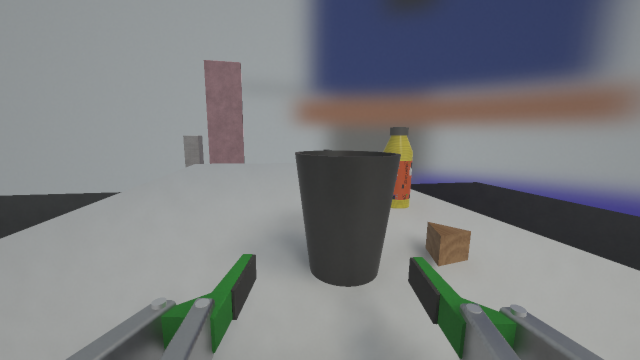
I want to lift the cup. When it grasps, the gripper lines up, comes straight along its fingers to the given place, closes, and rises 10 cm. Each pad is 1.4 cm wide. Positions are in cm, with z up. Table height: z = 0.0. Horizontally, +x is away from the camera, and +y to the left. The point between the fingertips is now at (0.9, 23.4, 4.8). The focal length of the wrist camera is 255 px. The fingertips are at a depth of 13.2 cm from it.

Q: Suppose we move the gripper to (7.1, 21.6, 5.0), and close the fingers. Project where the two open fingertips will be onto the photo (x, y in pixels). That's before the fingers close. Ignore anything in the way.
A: (298, 224) and (403, 225)

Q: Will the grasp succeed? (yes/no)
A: no

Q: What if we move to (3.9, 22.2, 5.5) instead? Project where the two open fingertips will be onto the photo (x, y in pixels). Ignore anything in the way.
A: (286, 232) and (411, 234)

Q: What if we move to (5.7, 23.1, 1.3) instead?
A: (277, 278) and (385, 280)

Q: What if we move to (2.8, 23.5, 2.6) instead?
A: (262, 284) and (393, 287)

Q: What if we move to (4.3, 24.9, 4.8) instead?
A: (245, 240) and (367, 242)
